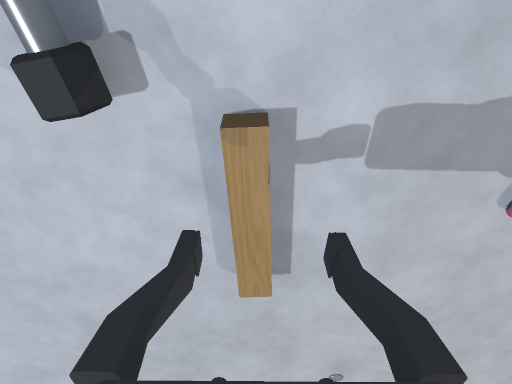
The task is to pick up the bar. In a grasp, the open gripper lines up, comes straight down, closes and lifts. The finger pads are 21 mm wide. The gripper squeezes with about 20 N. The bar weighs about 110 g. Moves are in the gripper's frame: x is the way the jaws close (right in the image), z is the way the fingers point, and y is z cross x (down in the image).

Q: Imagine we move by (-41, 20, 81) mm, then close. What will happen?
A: A finger hits the bar on the way in.

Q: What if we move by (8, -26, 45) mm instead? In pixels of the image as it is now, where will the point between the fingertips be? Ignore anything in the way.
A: (274, 167)

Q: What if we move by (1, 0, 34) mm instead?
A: (264, 208)

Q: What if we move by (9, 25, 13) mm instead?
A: (276, 258)

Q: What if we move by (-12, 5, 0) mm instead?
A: (243, 249)
